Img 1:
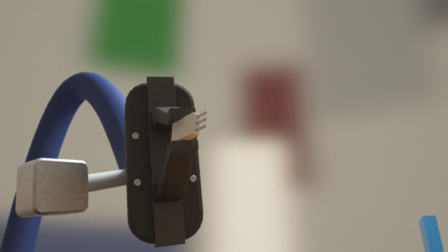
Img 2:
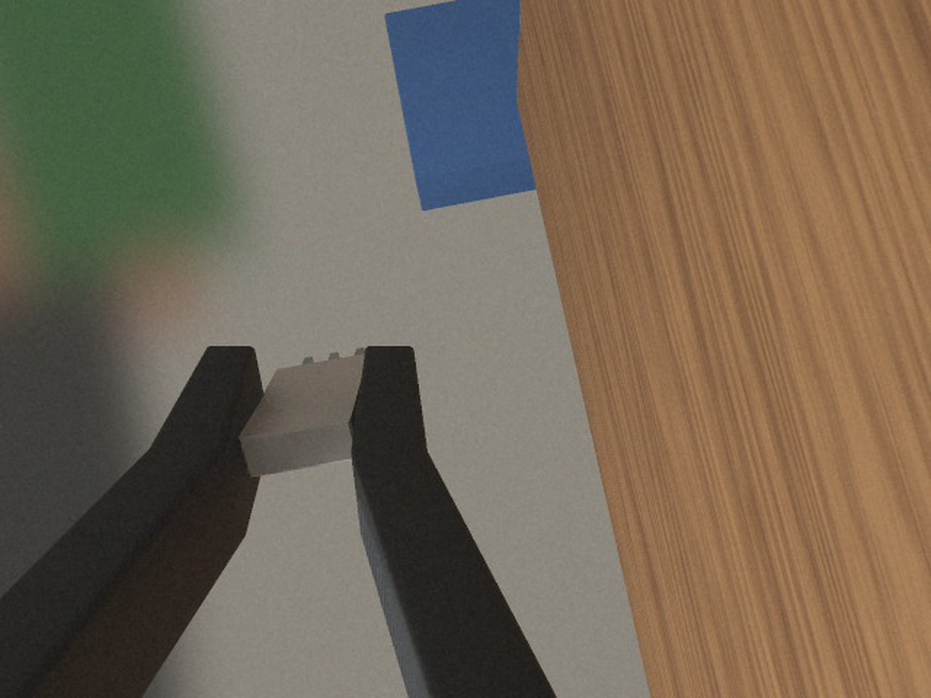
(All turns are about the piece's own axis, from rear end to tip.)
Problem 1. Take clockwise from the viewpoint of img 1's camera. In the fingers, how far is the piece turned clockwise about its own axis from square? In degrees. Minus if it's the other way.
10
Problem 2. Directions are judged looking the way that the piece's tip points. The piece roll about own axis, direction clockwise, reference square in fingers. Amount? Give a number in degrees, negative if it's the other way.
-10
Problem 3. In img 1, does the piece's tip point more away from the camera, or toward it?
Toward
